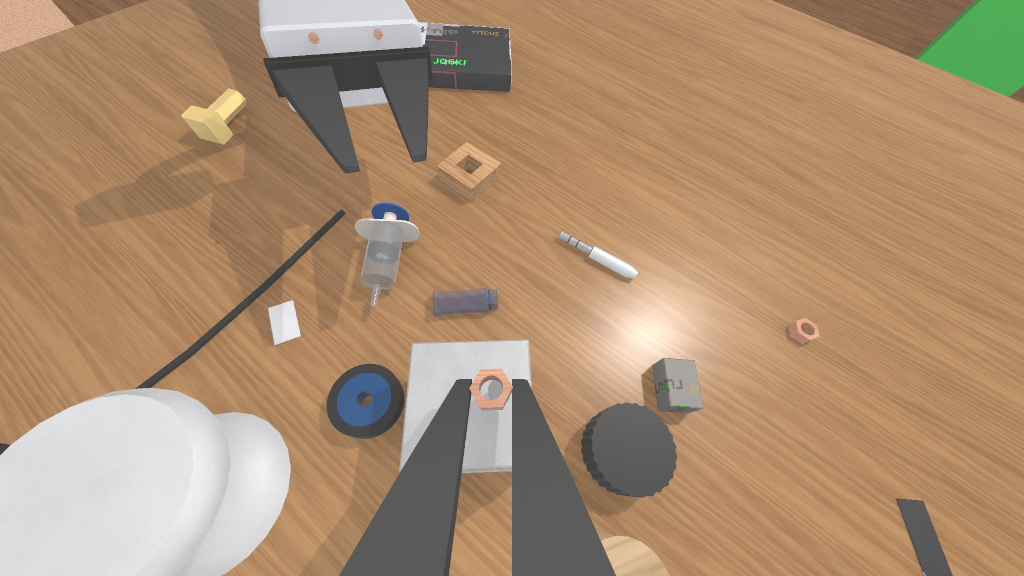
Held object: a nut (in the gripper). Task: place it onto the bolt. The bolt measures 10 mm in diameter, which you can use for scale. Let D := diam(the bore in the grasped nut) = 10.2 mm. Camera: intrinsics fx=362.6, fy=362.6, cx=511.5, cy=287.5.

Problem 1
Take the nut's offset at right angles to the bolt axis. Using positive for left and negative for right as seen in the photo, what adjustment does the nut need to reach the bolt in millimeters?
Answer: -2.7 mm
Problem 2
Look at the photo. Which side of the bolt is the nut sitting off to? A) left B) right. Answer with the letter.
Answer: A
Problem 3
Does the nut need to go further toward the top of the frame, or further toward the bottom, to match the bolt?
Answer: Further toward the top
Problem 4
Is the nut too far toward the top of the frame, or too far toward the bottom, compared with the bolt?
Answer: Too far toward the bottom
